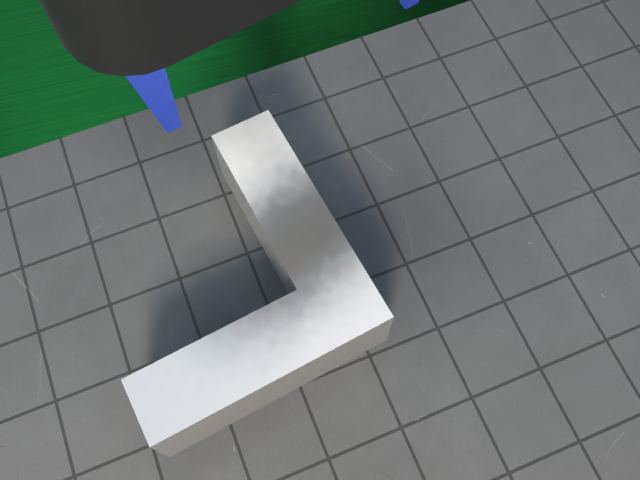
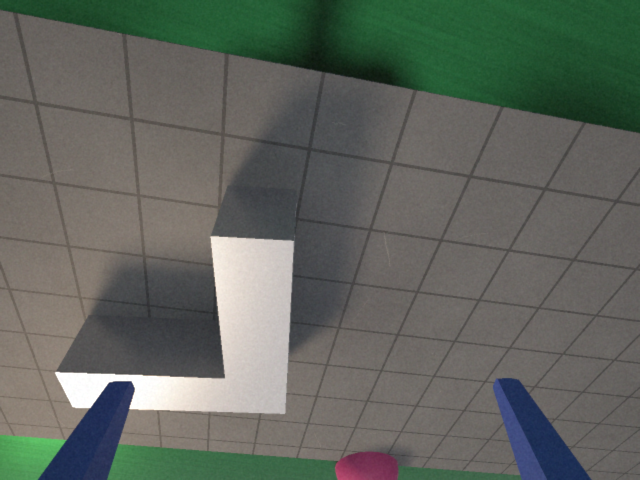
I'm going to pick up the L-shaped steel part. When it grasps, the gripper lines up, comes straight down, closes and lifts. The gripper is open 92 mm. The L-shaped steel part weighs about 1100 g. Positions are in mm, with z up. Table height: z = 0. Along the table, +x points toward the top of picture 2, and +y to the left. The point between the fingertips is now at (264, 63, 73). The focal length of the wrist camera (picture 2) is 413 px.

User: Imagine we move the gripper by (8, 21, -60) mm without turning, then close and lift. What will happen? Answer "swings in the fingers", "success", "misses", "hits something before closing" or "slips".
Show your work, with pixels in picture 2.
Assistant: Open fingertips: (125, 223) and (383, 222)
Their height above the table: 14 mm
Way in: clear.
The fingers overlap it by 18 mm from their tips.
Width at the pads: 26 mm
Once gripped, the pads press on it head-on.
Weight: about 1100 g
Center of mass: (215, 333), 62 mm horizontally from the middle of where it's gripped
That's more twist than the pads can resist.
Answer: swings in the fingers
